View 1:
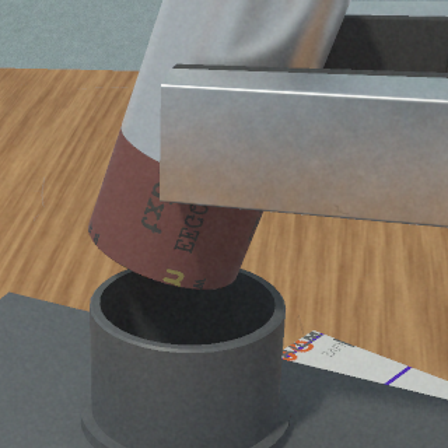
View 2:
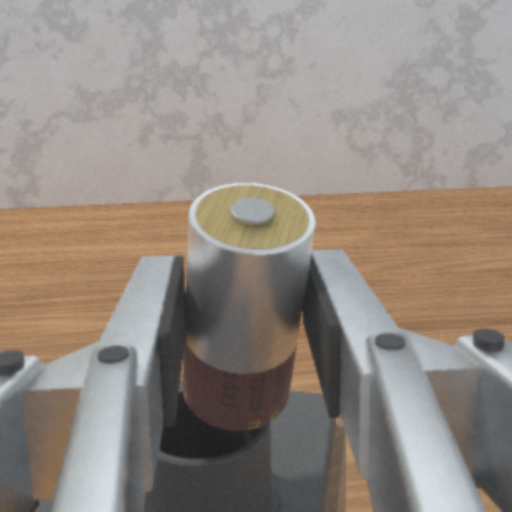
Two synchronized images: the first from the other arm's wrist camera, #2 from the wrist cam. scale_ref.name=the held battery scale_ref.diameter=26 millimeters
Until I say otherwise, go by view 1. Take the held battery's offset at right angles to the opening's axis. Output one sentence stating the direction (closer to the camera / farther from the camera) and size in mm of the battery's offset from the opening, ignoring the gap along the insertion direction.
The battery is 9 mm farther from the camera.
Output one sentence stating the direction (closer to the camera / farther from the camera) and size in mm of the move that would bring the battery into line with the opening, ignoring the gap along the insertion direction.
Move it 9 mm closer to the camera.
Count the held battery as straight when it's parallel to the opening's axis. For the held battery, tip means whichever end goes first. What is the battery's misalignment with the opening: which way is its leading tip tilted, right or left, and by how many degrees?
Left, 18 degrees
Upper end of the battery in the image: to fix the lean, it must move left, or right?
left
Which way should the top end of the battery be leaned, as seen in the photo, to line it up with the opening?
Left
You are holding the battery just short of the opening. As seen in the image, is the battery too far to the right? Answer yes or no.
No
